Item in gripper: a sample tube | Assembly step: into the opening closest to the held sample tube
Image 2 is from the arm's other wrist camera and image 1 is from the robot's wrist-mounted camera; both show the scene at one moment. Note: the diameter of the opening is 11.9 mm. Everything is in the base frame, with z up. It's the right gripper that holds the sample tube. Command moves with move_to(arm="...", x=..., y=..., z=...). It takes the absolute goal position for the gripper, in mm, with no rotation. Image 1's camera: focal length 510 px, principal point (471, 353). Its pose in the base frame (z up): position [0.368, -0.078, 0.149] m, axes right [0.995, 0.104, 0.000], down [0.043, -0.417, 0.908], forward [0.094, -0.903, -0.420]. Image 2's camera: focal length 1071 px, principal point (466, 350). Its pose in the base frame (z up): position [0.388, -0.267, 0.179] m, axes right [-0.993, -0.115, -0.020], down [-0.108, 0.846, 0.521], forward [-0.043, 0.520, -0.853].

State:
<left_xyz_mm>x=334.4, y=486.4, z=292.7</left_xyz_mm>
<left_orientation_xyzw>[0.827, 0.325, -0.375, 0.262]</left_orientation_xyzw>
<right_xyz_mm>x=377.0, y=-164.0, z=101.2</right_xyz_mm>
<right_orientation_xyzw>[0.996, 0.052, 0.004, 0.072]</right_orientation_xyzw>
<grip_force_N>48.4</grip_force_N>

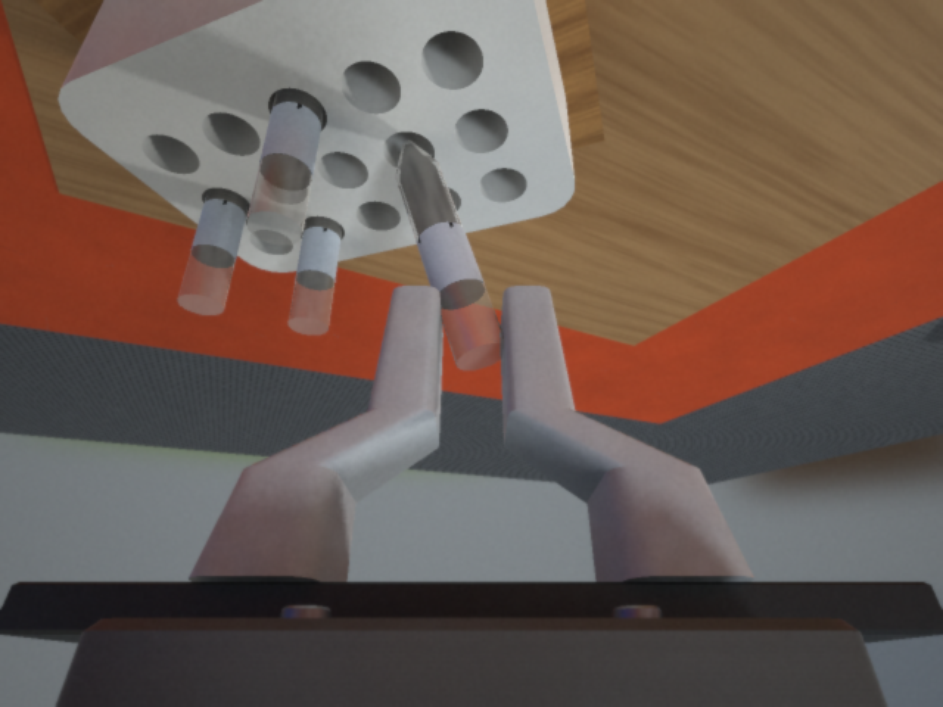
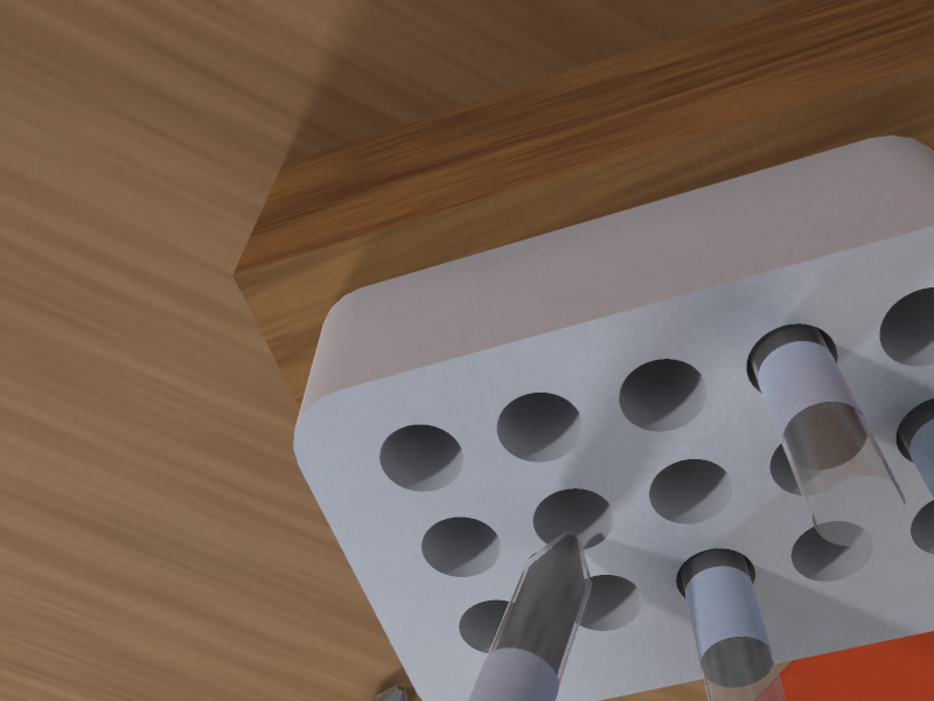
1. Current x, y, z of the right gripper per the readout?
x=377.0, y=-164.0, z=101.2
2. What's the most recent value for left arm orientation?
[0.827, 0.325, -0.375, 0.262]
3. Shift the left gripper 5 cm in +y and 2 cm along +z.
move_to(arm="left", x=334.4, y=536.4, z=312.7)
